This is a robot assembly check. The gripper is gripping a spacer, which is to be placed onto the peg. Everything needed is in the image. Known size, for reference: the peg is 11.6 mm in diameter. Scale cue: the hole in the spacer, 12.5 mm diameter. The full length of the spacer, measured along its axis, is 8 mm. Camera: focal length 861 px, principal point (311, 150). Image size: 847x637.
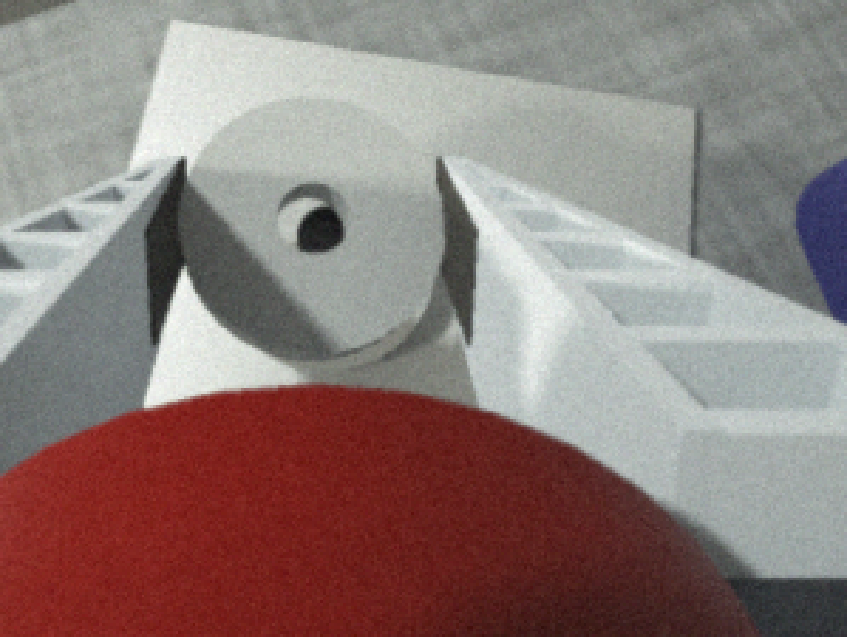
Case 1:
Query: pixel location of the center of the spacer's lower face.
(309, 232)
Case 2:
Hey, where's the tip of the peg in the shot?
(328, 234)
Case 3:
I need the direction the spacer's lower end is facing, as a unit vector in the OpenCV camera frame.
[-0.10, 0.38, 0.92]
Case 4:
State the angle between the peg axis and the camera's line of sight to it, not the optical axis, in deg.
15.0°
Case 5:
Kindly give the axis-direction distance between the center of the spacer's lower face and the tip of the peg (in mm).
8.2 mm
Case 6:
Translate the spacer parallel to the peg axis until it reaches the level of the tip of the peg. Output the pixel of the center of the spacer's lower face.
(309, 243)
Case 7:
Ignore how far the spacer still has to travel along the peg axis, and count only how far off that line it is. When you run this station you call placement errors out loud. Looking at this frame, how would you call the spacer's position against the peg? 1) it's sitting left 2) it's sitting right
1
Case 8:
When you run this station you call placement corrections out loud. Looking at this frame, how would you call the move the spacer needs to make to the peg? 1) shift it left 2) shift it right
2
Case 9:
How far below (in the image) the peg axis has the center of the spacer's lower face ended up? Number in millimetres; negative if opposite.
+1.7
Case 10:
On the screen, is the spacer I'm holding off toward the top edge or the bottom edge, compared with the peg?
bottom
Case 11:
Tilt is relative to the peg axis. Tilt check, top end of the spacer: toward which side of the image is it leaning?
Right
